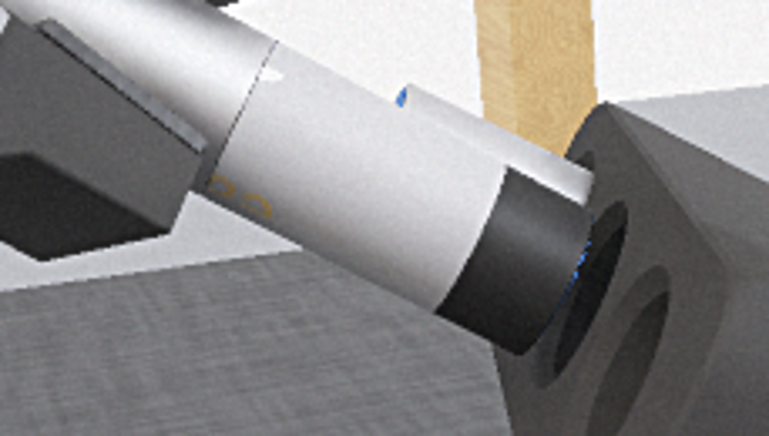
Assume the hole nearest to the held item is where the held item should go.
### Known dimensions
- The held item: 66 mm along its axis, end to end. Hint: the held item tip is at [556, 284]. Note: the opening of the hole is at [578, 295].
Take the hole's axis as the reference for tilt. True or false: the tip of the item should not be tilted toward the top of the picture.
False

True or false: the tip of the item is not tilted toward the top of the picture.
True

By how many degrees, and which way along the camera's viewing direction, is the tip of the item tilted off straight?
2° toward the camera

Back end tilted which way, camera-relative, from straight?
Away from the camera.

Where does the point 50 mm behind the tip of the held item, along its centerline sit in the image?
[132, 63]

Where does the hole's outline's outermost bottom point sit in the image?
[543, 373]

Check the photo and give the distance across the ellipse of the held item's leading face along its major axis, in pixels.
163 px

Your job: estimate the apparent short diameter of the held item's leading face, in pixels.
28 px

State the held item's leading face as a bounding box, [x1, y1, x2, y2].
[518, 211, 596, 357]

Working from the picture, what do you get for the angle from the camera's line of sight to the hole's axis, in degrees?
77°

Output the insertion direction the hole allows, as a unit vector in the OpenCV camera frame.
[0.87, 0.37, 0.32]

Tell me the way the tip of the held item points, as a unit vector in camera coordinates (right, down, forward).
[0.86, 0.41, 0.29]

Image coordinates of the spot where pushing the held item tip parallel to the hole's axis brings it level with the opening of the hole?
[578, 294]

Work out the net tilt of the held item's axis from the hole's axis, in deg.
3°
